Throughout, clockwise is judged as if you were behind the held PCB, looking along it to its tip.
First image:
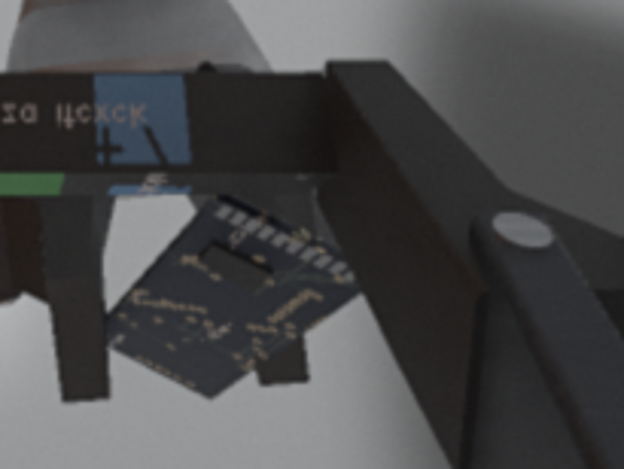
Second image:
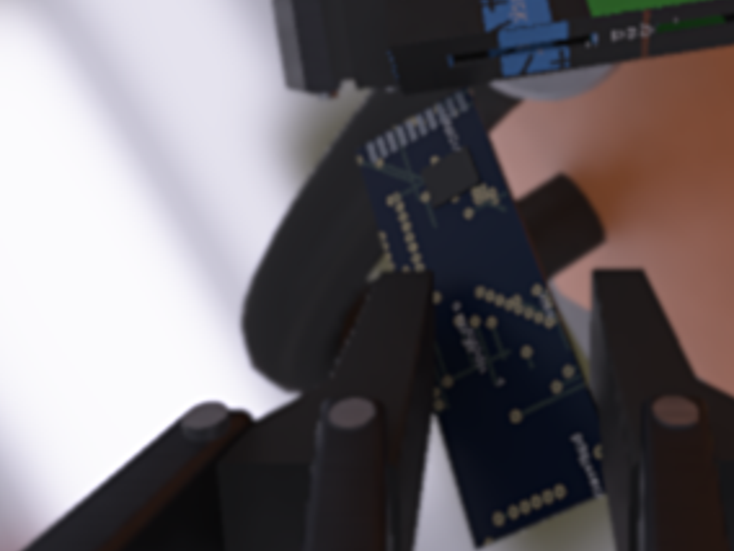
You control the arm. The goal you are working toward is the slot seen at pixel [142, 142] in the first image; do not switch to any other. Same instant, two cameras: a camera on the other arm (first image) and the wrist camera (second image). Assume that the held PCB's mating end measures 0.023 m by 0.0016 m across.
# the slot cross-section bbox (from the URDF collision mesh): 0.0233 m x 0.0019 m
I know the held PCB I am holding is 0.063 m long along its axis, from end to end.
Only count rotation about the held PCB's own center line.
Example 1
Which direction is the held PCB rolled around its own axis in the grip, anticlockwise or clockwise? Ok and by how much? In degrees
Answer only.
anticlockwise, 25 degrees

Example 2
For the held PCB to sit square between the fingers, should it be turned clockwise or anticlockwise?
clockwise
